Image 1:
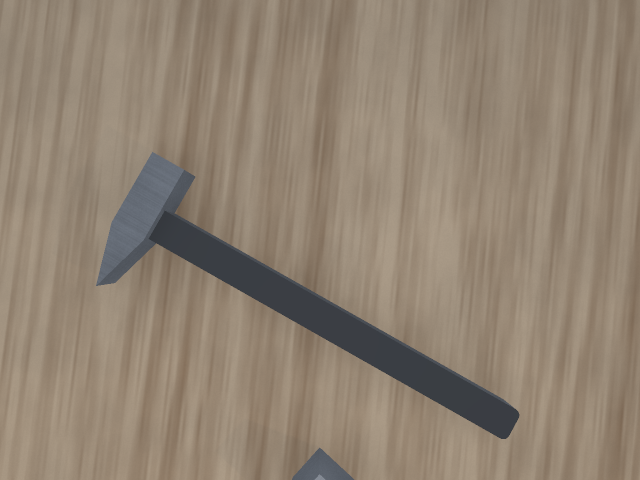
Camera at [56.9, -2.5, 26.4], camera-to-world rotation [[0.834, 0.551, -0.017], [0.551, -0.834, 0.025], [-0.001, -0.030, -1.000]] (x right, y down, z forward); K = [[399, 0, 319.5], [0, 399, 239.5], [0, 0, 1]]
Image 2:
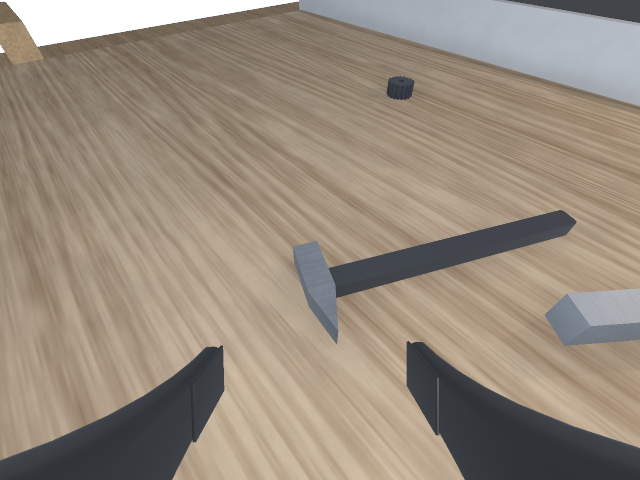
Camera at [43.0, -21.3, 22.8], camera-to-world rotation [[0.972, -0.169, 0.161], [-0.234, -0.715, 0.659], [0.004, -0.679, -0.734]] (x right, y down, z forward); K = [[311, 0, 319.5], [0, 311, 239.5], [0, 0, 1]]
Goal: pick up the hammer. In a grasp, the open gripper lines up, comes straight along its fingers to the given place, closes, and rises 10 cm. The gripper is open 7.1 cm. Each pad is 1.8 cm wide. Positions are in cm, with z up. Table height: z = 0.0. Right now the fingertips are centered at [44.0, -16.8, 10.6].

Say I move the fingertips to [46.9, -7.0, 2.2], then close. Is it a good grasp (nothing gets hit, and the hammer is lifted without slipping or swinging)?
Yes.
